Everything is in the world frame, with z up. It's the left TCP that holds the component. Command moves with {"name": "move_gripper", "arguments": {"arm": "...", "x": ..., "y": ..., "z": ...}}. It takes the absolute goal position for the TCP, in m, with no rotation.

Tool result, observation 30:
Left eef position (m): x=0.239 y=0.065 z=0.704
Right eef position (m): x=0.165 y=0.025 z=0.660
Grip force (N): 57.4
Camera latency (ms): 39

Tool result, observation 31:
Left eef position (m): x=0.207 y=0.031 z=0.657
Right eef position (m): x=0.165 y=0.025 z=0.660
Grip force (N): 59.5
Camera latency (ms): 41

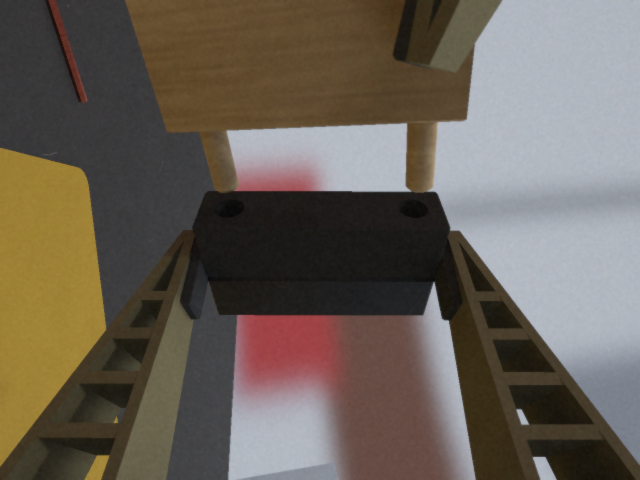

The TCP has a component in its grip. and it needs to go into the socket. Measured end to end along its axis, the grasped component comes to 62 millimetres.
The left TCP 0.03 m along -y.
{"name": "move_gripper", "arguments": {"arm": "left", "x": 0.207, "y": 0.001, "z": 0.657}}
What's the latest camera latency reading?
41 ms
